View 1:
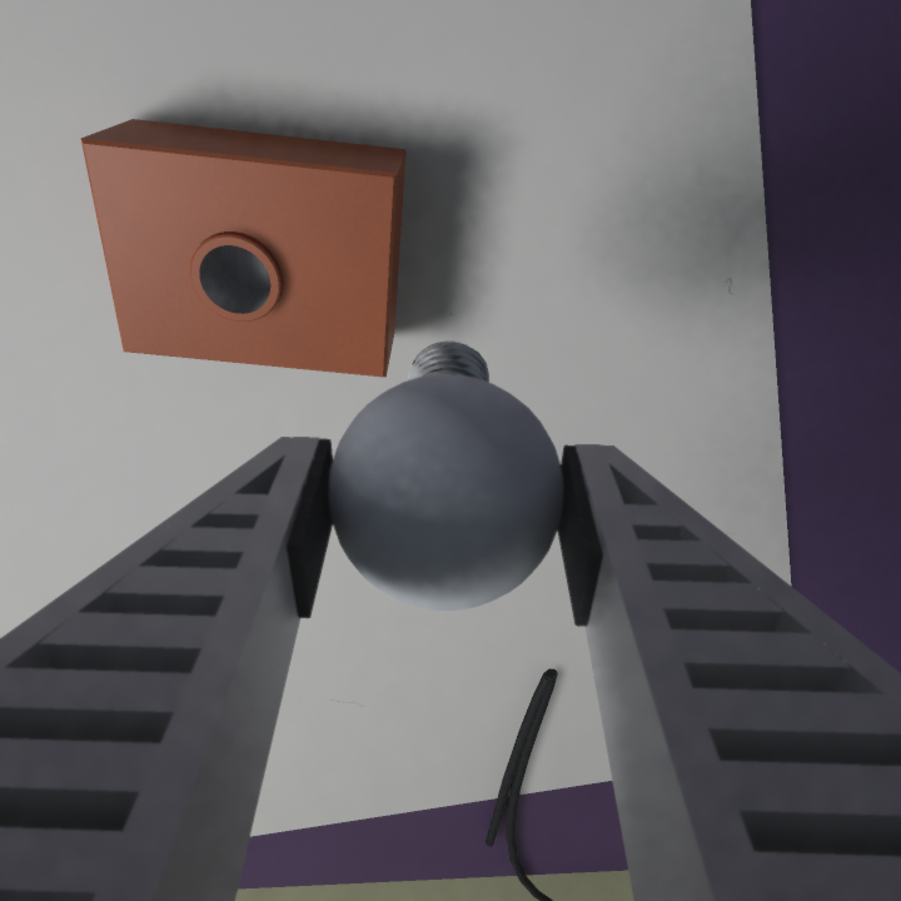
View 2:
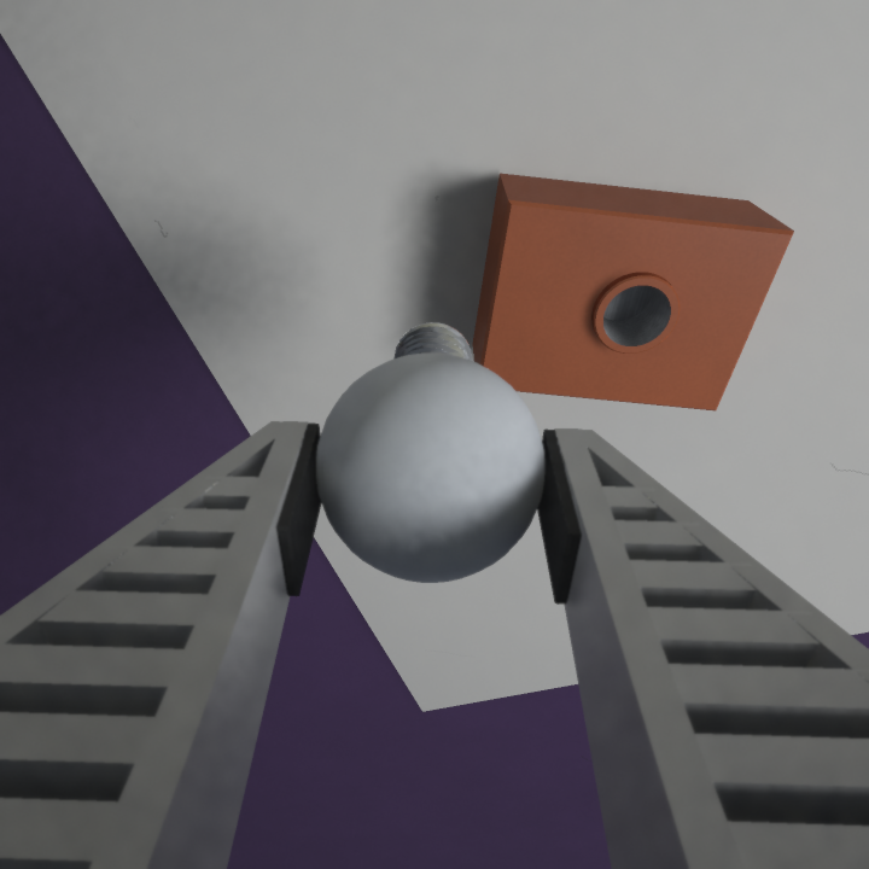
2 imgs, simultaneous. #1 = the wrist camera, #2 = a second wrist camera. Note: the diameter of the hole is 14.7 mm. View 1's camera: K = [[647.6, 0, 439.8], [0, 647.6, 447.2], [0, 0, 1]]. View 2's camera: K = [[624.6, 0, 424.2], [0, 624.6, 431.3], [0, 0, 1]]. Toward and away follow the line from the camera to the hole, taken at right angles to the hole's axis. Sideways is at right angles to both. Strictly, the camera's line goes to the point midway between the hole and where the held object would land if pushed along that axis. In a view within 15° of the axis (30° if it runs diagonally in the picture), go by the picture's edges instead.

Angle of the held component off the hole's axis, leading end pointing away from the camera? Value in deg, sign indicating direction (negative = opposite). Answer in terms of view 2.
0
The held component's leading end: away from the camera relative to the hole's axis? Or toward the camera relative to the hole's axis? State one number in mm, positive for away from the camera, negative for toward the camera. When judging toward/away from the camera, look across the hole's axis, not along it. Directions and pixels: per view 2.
-21.4
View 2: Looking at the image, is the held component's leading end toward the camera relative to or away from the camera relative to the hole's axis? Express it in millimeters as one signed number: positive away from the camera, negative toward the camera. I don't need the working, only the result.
-21.4
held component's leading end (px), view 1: (448, 375)
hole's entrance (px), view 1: (235, 280)
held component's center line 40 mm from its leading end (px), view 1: (444, 532)
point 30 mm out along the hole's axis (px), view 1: (184, 344)
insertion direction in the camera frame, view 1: [0.02, -0.57, 0.82]
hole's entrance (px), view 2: (636, 316)
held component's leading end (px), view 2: (433, 356)
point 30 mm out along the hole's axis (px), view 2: (679, 386)
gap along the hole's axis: 29.9 mm
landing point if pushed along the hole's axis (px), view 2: (434, 291)
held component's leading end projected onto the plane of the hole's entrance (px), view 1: (450, 307)
